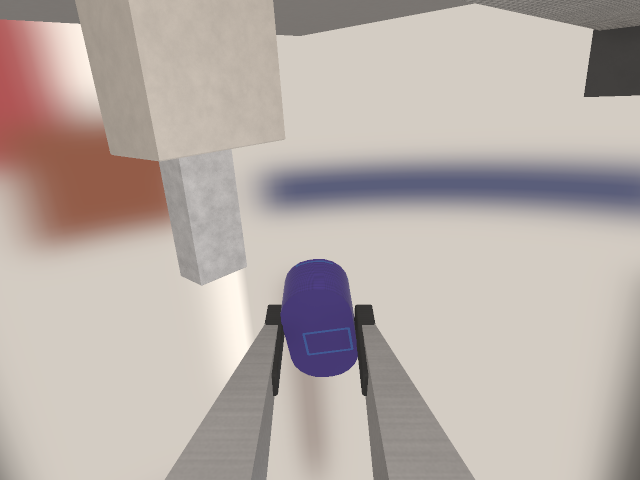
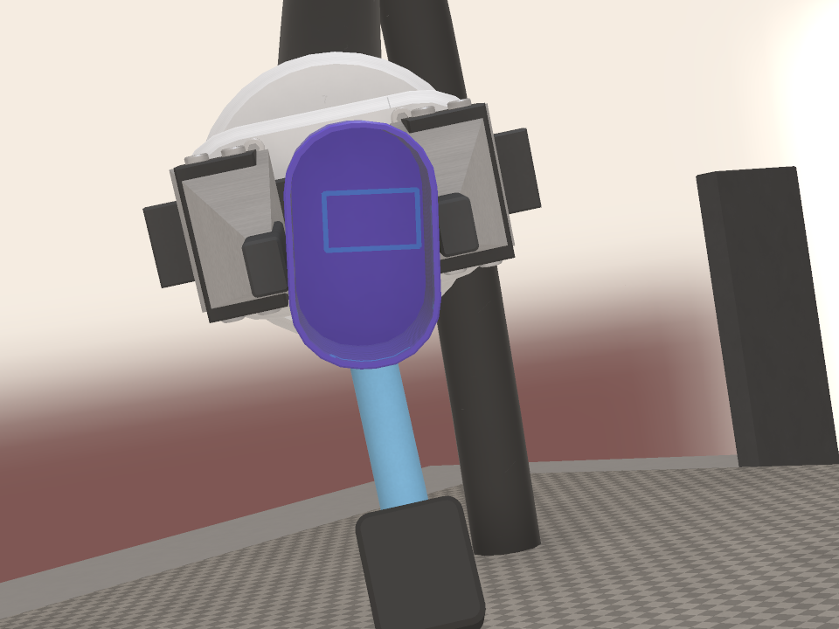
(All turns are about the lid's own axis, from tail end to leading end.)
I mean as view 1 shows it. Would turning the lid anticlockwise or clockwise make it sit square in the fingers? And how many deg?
Clockwise, 10°
